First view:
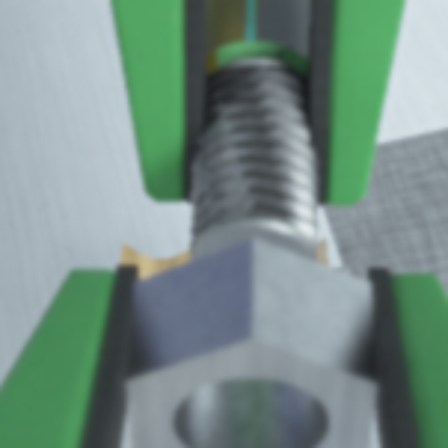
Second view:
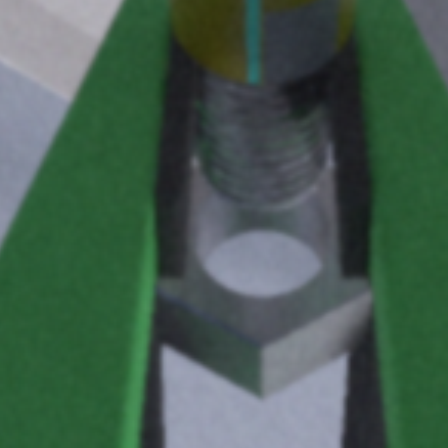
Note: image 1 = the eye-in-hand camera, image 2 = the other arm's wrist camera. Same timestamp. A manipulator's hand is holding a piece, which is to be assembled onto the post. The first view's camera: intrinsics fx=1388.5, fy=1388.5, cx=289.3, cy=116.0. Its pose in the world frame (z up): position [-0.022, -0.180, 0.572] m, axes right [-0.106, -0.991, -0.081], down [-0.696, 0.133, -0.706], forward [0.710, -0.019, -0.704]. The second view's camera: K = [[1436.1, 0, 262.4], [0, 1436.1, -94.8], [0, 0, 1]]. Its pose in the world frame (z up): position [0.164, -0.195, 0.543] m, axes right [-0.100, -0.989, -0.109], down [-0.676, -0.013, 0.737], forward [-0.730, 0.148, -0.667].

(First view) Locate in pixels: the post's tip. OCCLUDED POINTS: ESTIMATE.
(253, 263)
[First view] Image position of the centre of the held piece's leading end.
(252, 321)
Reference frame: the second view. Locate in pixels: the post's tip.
(262, 154)
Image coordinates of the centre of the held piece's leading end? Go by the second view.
(262, 232)
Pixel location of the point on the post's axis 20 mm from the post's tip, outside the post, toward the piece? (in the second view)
(262, 259)
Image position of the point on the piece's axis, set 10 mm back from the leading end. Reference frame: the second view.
(262, 287)
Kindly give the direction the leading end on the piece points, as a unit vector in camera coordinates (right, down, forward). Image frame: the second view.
[0.00, -0.69, -0.73]
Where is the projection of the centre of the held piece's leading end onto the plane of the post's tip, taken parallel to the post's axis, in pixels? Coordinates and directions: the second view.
(262, 185)
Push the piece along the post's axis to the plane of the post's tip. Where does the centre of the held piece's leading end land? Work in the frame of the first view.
(254, 242)
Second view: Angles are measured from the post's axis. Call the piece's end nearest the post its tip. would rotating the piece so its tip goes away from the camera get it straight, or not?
no
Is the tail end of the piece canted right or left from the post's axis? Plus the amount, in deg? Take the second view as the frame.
0°
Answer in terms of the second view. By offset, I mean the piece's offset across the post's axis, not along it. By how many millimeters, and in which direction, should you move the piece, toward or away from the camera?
3.1 mm away from the camera
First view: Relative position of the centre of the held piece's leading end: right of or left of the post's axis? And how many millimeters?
0.0 mm
